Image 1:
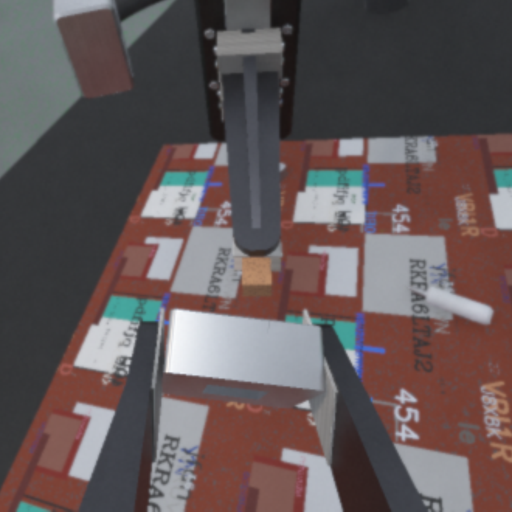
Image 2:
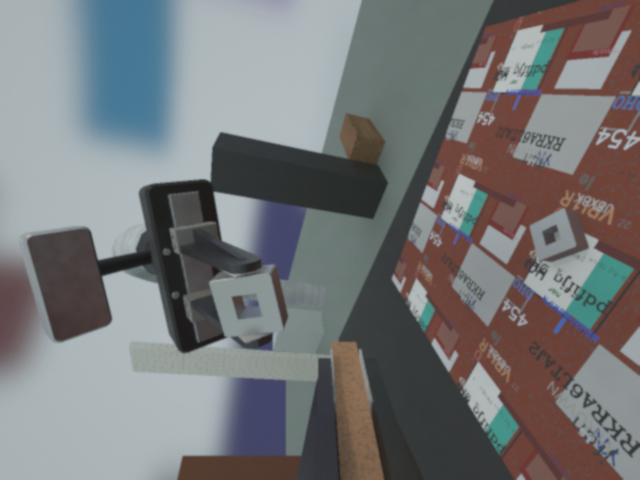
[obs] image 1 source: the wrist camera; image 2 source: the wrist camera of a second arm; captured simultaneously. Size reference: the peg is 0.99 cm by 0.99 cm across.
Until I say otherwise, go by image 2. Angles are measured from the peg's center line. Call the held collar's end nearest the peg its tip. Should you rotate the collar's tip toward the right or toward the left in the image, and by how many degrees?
Toward the right, 5°
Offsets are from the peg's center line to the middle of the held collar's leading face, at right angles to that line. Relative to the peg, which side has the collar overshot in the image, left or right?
Left
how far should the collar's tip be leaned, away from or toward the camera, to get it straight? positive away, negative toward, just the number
-4°
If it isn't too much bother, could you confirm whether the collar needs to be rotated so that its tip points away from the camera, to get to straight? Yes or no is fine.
No
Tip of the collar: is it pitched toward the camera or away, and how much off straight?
Away, 4°
